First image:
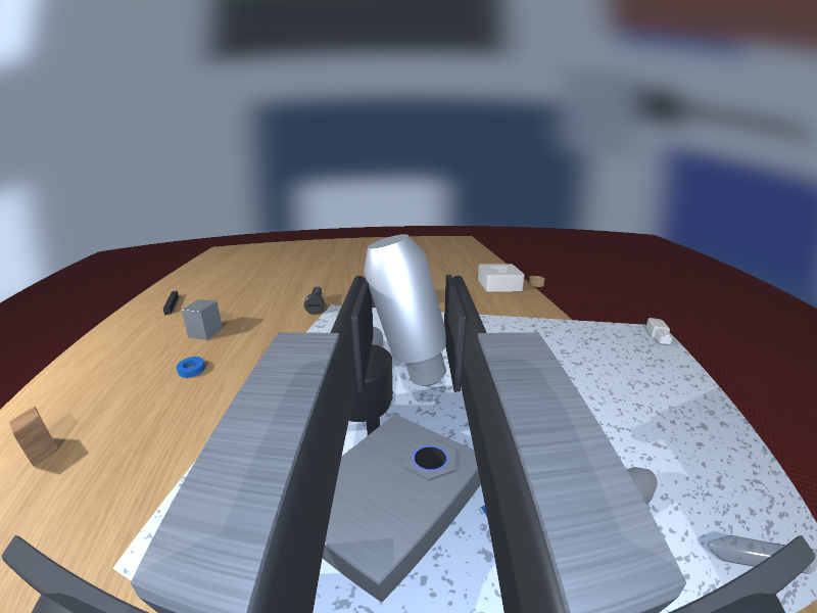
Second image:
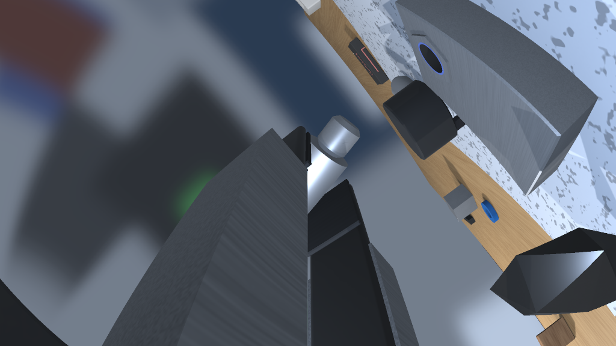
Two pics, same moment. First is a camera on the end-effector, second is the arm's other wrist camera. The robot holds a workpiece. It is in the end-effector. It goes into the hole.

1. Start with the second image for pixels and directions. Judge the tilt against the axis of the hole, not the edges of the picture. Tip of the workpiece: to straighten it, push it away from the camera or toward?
Away

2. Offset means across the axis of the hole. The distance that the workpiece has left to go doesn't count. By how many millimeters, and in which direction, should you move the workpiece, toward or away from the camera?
1.0 mm toward the camera

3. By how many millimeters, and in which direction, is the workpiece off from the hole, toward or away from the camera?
1.0 mm away from the camera

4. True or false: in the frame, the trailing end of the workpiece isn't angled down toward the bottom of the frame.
False

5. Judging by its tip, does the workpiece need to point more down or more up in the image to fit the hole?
down

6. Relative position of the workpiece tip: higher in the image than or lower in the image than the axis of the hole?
lower
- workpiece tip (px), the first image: (429, 378)
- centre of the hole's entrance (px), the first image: (430, 457)
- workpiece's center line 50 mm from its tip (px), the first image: (389, 247)
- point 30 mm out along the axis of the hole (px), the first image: (433, 404)
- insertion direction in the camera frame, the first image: [0.00, 0.92, 0.39]
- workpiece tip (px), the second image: (349, 122)
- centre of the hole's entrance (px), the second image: (430, 58)
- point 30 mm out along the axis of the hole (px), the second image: (371, 102)
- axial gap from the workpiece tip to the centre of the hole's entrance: 4.15 cm
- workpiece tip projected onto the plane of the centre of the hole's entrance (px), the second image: (432, 62)
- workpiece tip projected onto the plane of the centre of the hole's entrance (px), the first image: (426, 456)
